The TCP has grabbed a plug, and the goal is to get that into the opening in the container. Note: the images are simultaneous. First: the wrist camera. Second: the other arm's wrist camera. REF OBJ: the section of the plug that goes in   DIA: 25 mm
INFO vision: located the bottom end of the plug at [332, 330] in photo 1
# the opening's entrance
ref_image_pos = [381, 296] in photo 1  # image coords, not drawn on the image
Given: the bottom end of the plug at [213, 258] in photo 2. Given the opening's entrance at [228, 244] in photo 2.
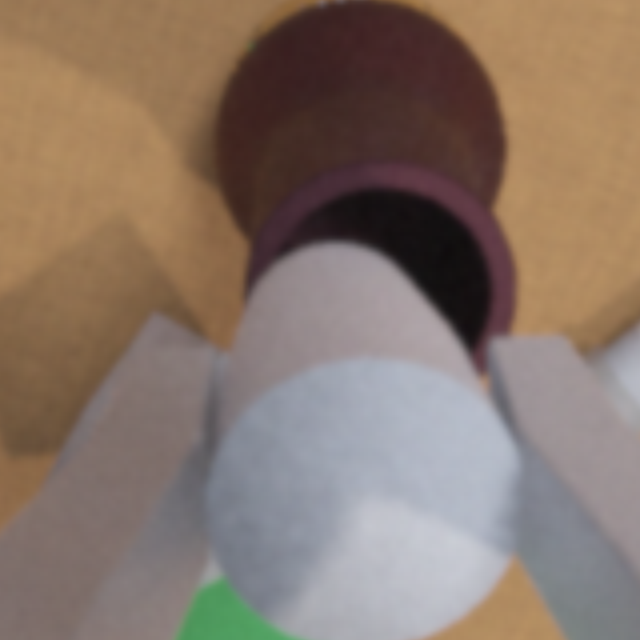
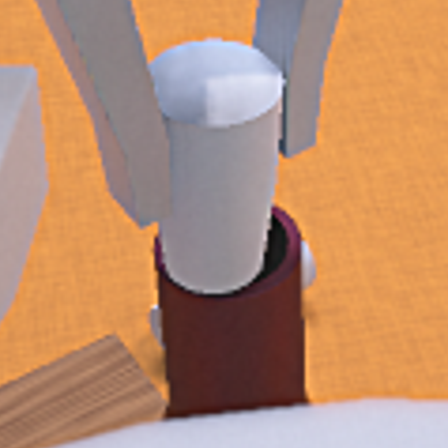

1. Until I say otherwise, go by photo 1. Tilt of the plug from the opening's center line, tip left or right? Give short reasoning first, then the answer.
Tip at [332, 330]
30 mm back along its center line: [352, 435]
If it were straight, that would be at [336, 434]
The difference has a component of 15.9 px right
At about 10.76 px/mm, that's 15.9 / 10.76 = 1.5 mm
Its back end leans asin(1.5 / 30) = 3° that way, so its tip points left
Final answer: Left

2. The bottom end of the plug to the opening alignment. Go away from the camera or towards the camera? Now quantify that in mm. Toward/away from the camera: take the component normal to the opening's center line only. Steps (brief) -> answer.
Photo 1: tip at [332, 330], opening at [381, 296]
Photo 2: tip at [213, 258], opening at [228, 244]
Let g be the gap along the axis, d the offset away from photo 1's camera, and s the offset to the right in photo 1
s ≈ -5.8 mm
In photo 1 it looks 3.0 mm out along the axis: 0.3 g + 0.95 d + 0.06 s = 3.0
In photo 2 it looks -2.7 mm out along the axis: 0.71 g - 0.58 d + 0.4 s = -2.7
Solving: g = 1.9 mm, d = 2.9 mm
Final answer: 2.9 mm towards
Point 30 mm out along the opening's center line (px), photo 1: [394, 392]
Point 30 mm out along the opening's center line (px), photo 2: [221, 135]
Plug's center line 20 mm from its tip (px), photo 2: [213, 184]
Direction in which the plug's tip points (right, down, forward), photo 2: [-0.03, 0.79, 0.61]
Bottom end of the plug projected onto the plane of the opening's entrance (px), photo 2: [214, 264]
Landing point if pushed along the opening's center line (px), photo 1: [332, 325]
